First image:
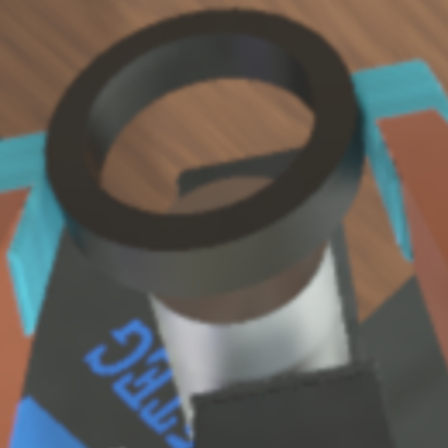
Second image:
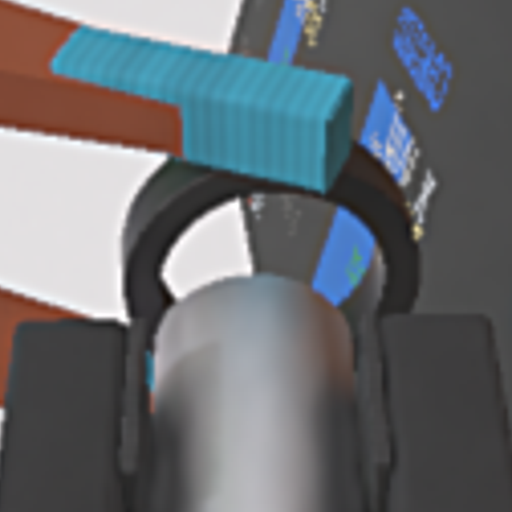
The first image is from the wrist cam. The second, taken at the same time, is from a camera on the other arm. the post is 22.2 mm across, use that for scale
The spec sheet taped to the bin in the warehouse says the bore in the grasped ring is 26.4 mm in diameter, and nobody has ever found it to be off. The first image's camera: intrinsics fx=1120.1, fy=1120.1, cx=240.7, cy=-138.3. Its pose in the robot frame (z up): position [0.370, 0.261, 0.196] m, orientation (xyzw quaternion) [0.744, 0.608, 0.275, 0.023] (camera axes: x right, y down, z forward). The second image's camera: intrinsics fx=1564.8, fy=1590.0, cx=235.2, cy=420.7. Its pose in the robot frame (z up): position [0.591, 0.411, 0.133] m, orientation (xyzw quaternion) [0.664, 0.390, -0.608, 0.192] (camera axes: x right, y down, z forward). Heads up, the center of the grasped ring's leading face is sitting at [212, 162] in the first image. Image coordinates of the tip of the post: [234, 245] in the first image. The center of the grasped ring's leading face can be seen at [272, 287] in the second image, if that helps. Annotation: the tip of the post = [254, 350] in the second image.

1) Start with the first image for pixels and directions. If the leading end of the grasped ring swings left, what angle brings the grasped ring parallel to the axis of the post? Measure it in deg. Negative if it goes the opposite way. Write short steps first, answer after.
Leading end at [212, 162]
10 mm back along its center line: [194, 102]
If it were straight, that would be at [196, 96]
The difference has a component of 3.5 px left
At about 9.07 px/mm, that's 3.5 / 9.07 = 0.4 mm
Its tail end leans asin(0.4 / 10) = 2° that way, so its leading end points right
Final answer: +2
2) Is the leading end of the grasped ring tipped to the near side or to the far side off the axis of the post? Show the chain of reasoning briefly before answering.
If it were straight, the grasped ring would be seen about 47° from end-on
It's seen about 42° from end-on
Its tail end leans 47 - 42 = 5° to the near side, so its leading end points to the far side
Final answer: far side
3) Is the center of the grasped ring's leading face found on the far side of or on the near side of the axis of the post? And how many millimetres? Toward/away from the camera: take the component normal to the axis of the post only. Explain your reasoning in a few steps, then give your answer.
The first image: leading end at [212, 162], post at [234, 245]
The second image: leading end at [272, 287], post at [254, 350]
Let g be the gap along the axis, d the offset away from the first image's camera, and s the offset to the right in the first image
s ≈ -0.3 mm
In the first image it looks 9.4 mm out along the axis: 0.69 g + 0.73 d = 9.4
In the second image it looks 2.2 mm across the axis (right is positive): 1.0 d + 0.09 s = 2.2
Solving: g = 11.3 mm, d = 2.2 mm
Final answer: far side, 2.2 mm
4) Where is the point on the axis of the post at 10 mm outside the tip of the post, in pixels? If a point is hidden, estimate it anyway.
[219, 184]
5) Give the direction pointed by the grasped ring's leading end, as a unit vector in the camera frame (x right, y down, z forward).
[0.18, 0.81, 0.55]
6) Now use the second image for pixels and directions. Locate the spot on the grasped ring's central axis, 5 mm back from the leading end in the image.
[268, 260]
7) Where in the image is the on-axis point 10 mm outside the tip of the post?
[253, 291]
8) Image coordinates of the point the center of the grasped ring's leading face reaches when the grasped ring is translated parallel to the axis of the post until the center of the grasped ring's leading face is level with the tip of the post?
[273, 353]
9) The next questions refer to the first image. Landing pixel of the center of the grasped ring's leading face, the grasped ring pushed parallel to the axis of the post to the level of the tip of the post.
[228, 232]
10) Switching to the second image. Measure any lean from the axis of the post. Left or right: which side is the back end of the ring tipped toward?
Left
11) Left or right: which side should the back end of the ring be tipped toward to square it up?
Right
